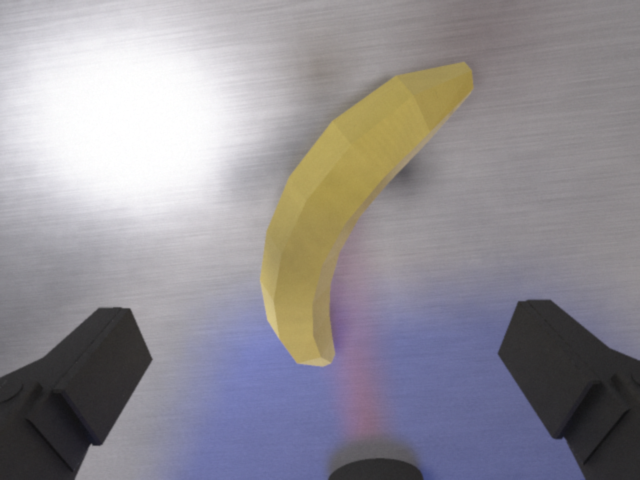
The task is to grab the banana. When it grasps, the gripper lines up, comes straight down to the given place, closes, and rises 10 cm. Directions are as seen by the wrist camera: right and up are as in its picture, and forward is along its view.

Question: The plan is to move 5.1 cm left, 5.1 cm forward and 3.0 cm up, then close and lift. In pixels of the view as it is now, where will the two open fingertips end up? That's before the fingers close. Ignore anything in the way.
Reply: (101, 236) and (330, 232)

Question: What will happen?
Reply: A finger hits the banana on the way in.
